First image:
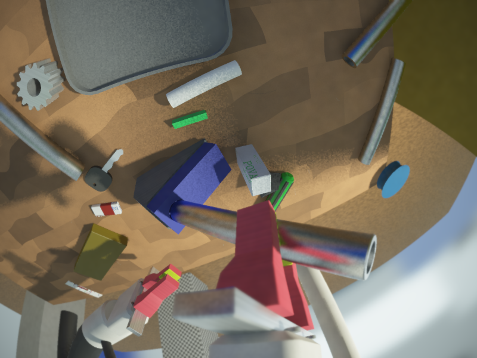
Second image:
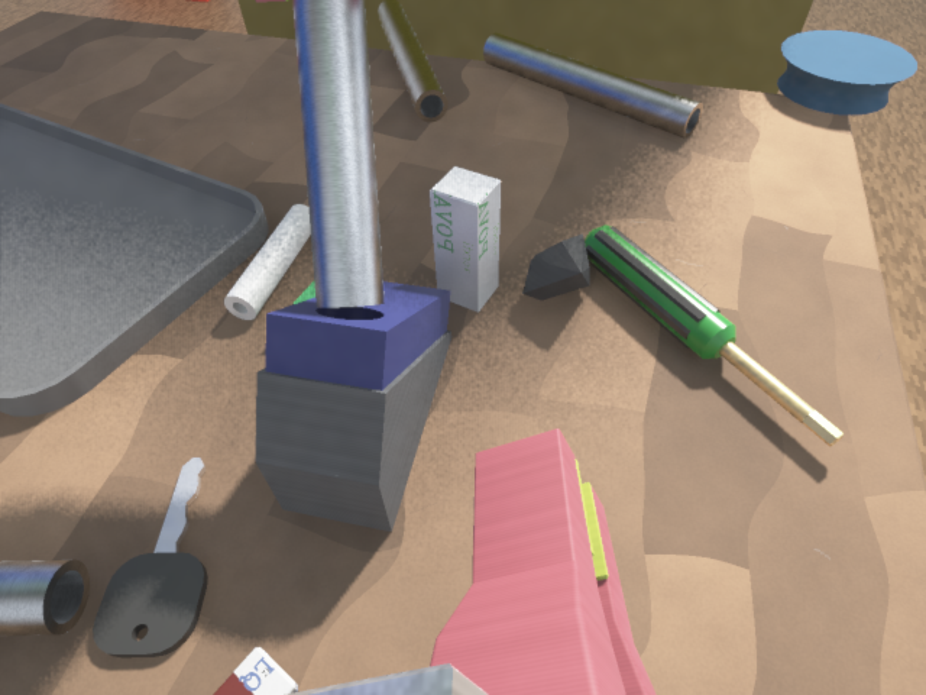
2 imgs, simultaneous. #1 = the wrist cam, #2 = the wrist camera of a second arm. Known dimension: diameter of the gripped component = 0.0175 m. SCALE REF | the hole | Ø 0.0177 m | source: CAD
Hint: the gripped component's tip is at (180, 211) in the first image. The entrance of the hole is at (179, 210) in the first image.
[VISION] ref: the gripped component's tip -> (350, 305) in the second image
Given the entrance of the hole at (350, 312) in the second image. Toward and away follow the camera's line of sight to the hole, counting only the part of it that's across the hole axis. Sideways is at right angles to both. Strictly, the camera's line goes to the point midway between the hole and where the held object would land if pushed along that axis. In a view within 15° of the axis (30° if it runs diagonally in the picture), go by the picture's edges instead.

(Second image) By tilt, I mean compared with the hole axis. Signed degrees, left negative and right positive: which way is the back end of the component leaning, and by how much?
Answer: -7°

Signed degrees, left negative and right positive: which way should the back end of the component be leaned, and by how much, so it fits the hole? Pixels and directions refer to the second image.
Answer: +7°

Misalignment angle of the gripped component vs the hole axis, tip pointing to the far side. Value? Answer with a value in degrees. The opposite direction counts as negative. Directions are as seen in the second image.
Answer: -9

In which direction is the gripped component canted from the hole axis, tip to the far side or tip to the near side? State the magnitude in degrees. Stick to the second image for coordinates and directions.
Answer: 9° to the near side

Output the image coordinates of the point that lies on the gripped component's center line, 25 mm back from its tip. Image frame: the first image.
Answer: (198, 217)

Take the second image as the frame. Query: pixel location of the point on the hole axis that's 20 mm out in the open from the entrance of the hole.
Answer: (354, 235)

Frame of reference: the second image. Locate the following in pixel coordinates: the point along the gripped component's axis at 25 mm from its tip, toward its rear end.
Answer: (343, 207)

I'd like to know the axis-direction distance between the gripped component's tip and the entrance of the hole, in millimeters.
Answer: 1.9

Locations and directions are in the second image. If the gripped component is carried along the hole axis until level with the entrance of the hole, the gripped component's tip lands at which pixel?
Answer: (350, 312)

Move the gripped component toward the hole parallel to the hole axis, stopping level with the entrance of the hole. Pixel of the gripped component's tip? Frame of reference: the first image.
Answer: (179, 210)
